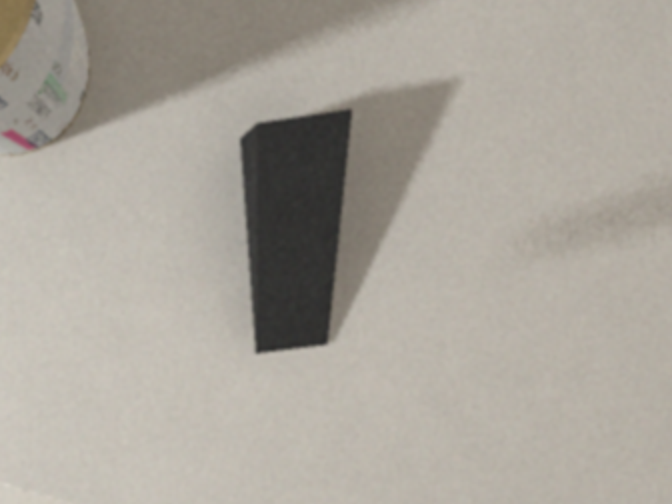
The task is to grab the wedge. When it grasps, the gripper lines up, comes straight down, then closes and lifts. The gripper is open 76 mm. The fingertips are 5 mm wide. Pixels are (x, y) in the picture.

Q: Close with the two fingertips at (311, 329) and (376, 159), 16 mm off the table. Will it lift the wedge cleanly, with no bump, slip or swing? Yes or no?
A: No
